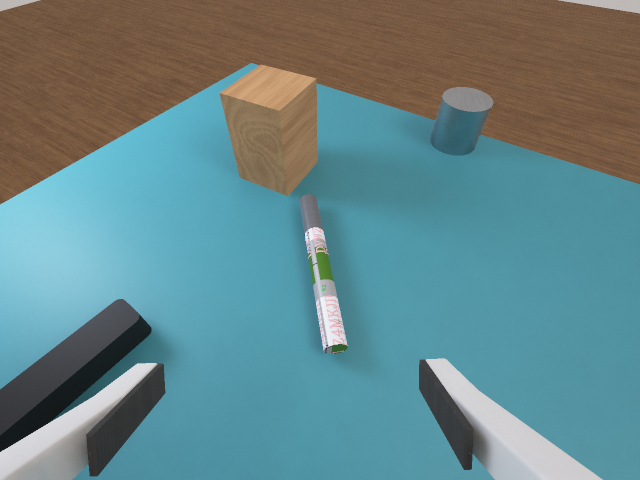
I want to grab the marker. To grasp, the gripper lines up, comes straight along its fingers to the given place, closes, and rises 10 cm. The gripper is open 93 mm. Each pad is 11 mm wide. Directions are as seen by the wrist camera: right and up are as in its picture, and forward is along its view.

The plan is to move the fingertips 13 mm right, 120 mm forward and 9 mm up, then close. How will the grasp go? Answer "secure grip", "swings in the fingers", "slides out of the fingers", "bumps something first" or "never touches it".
secure grip

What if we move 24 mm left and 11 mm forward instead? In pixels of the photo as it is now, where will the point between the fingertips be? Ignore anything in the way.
(235, 364)

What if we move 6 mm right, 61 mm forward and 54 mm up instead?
(312, 231)
